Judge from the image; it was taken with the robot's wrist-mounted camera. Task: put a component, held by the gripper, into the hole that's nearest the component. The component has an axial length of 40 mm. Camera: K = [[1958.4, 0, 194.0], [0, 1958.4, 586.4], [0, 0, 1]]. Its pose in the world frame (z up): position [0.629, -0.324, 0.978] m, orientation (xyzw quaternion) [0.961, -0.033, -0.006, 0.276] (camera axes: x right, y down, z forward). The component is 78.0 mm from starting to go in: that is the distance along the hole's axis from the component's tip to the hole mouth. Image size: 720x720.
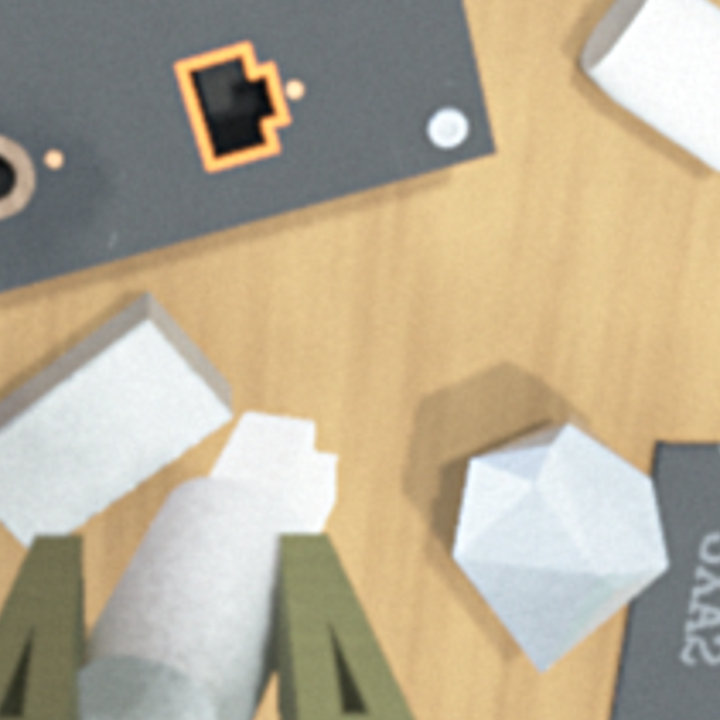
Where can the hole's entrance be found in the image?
(228, 108)
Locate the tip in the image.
(279, 467)
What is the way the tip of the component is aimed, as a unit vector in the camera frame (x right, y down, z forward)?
[0.30, -0.57, 0.76]
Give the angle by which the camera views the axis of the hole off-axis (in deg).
18°
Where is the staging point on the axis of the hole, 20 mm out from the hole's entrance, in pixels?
(231, 162)
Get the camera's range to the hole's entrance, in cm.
25.6 cm
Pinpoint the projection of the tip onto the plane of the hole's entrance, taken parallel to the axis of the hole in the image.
(253, 179)
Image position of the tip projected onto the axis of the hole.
(245, 377)
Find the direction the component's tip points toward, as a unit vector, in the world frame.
[0.31, 0.06, -0.95]
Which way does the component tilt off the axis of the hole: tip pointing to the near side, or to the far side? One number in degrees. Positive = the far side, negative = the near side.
-3
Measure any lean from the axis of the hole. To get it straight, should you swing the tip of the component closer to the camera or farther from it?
farther
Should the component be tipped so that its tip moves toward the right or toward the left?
Its tip should move toward the left.
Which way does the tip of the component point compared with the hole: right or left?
Right
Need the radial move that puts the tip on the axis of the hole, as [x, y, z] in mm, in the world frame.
[-2.7, 9.7, 0.0]
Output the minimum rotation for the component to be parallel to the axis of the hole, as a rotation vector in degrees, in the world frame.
[-4, 18, 0]
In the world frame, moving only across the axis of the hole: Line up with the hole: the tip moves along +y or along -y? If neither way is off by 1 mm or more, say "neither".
+y
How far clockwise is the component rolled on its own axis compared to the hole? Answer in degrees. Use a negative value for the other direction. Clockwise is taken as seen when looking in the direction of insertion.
16
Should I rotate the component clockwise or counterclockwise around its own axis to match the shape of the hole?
counterclockwise
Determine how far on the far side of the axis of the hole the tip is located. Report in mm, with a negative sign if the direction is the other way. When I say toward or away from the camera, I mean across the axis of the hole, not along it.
9.8
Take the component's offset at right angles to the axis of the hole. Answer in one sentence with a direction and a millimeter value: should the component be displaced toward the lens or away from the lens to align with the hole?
It should be displaced 9.8 mm toward the lens.
